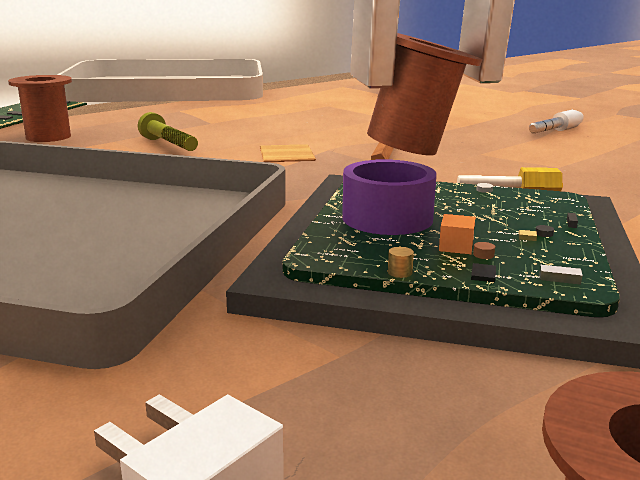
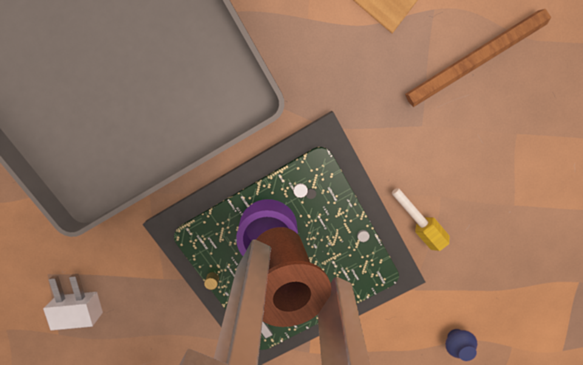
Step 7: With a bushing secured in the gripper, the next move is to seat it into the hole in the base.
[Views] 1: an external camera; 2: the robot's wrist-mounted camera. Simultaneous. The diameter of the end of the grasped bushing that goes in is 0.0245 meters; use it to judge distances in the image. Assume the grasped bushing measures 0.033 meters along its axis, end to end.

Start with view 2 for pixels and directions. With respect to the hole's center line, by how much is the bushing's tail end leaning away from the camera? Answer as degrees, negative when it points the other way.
10
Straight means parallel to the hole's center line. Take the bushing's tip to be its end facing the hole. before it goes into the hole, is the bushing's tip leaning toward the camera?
yes
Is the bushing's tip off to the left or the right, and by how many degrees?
The left, 11°
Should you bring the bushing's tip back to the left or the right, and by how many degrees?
The right, 11°
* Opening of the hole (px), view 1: x=389, y=171
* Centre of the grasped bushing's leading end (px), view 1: x=401, y=142
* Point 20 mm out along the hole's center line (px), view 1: x=392, y=112
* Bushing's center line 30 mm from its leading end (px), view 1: x=429, y=54
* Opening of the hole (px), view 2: x=267, y=239
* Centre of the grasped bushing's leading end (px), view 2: x=277, y=248
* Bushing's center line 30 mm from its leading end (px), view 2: x=290, y=291
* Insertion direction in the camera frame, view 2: [-0.02, -0.29, 0.96]
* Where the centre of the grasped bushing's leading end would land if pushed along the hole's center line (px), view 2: x=277, y=240
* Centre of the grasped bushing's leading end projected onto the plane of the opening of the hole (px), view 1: x=400, y=169
